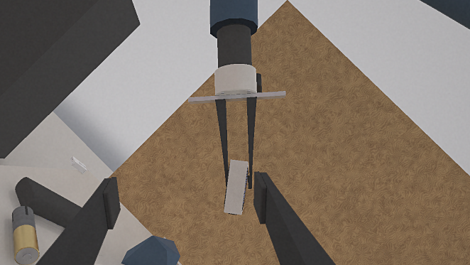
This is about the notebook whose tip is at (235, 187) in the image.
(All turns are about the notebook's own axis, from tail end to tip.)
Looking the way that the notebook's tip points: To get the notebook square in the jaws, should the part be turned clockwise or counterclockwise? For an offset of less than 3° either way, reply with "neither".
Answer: Clockwise
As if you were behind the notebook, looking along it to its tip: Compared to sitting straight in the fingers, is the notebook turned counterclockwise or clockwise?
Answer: Counterclockwise
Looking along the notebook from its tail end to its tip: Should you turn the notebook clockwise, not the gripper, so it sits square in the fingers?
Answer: Yes
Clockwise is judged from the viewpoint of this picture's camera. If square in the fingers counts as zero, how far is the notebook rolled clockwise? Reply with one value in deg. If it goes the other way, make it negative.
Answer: 9.2
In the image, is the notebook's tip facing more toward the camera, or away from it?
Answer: Toward
